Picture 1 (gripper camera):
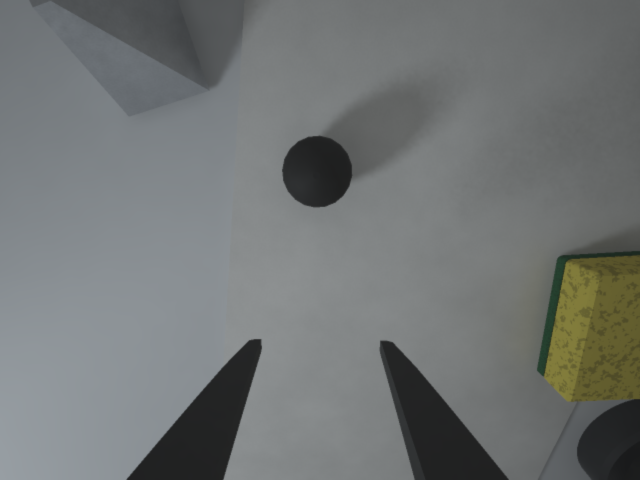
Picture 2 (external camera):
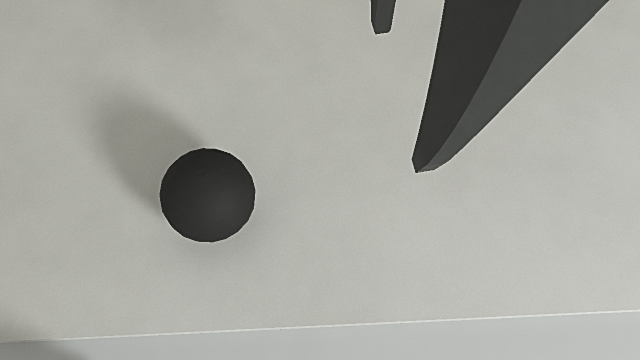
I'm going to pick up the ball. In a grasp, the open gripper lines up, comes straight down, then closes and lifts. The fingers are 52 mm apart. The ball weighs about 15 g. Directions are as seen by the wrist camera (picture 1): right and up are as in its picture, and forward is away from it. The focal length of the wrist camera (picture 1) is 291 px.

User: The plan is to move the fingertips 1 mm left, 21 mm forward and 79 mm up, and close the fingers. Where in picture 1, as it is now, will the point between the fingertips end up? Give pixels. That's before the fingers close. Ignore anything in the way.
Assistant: [319, 175]

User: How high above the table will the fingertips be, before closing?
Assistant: 20 mm

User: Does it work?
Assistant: Yes.
